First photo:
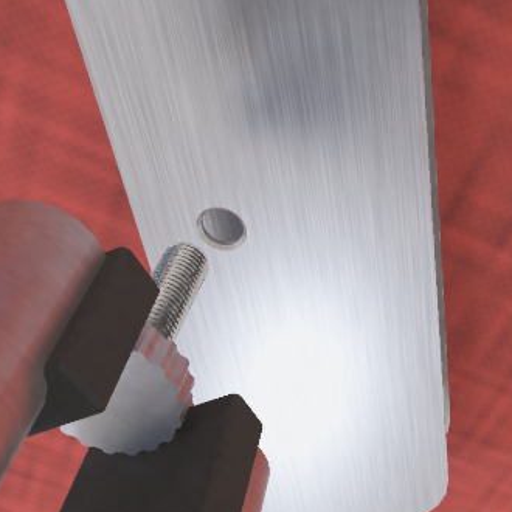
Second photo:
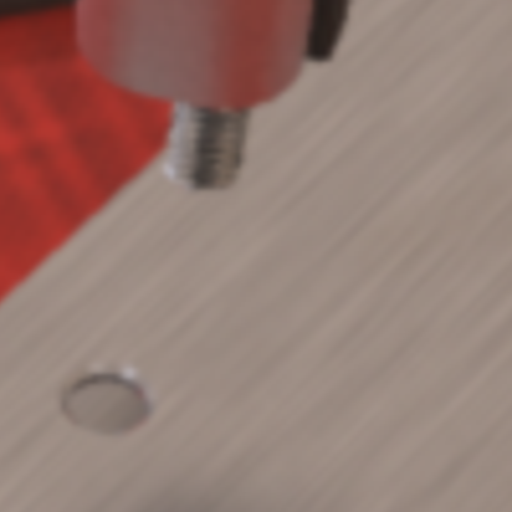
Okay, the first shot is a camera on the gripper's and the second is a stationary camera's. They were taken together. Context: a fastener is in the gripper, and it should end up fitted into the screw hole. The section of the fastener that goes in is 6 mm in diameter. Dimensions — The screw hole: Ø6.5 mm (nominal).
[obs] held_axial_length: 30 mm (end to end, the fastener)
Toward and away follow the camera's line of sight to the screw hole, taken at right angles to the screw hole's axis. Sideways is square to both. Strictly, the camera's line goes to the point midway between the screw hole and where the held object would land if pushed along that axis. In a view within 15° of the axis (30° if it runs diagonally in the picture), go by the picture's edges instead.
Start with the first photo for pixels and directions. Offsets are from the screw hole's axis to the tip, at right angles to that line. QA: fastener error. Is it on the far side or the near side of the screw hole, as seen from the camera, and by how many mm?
Near side, 7.6 mm

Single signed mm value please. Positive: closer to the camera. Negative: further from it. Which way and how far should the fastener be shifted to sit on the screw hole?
-7.6

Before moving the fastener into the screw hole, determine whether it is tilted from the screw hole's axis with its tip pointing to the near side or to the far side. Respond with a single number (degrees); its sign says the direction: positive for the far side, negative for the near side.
+5

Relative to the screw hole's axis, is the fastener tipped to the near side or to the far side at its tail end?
near side

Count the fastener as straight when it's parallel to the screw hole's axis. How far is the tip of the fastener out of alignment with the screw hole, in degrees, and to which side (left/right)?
2 degrees, right

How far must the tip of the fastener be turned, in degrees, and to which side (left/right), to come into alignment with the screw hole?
2 degrees, left
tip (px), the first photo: (186,261)
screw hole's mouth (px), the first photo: (221,229)
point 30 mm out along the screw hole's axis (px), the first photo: (170,351)
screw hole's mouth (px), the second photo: (107,398)
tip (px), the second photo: (202,169)
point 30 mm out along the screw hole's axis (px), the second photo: (129,134)
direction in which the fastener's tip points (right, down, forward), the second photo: [-0.06, 0.75, 0.66]
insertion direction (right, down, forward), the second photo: [0.01, 0.71, 0.71]
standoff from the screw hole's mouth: 21.2 mm
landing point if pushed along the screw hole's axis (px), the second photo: (184,353)
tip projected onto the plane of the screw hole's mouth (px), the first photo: (222,182)
